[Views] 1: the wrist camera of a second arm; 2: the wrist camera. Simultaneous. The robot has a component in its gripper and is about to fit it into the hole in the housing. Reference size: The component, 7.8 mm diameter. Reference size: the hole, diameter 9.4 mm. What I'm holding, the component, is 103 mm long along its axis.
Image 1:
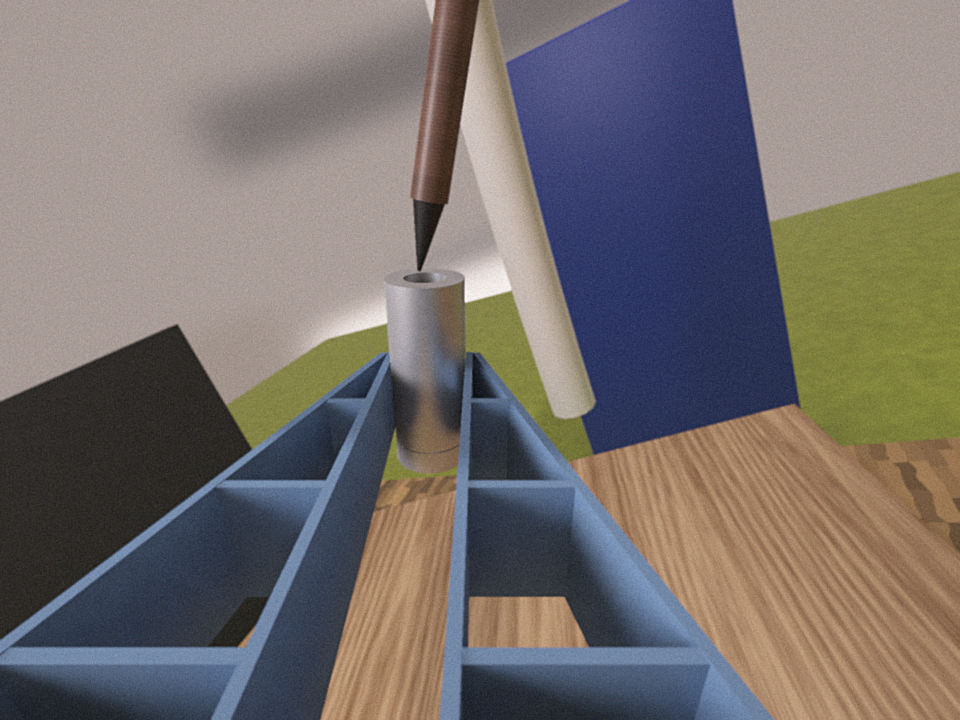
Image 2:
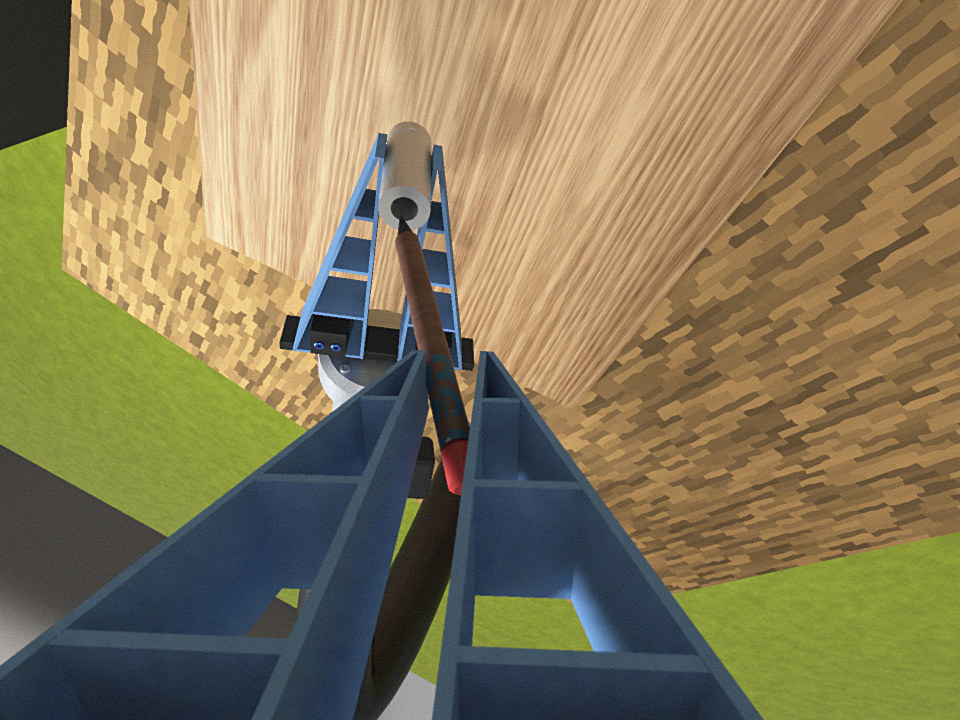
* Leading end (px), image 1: (419,271)
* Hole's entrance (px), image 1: (424,277)
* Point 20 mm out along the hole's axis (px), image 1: (420,181)
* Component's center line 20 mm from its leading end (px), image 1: (432,173)
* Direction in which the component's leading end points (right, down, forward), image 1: [-0.18, 0.92, 0.35]
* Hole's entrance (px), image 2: (404,209)
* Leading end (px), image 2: (400,216)
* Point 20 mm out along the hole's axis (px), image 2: (401,245)
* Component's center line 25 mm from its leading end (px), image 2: (411,261)
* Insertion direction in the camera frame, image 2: [-0.05, -0.77, 0.64]
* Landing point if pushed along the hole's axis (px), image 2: (401,213)
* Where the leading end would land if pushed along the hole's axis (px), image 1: (419,279)
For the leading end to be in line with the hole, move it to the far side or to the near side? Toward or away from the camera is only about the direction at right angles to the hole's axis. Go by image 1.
Far side
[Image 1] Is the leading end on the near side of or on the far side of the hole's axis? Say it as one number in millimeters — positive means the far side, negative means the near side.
-1.6
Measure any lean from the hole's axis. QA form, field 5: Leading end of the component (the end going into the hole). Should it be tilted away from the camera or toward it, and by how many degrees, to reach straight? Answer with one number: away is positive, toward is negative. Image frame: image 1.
1.8°
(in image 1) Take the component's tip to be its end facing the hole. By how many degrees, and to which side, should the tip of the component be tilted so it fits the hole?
10.6° to the right
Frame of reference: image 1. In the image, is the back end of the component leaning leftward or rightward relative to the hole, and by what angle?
Rightward, 10.6°
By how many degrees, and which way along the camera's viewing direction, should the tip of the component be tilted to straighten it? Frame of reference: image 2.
2.5° toward the camera
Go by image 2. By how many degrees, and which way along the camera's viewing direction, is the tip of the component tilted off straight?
2.5° away from the camera
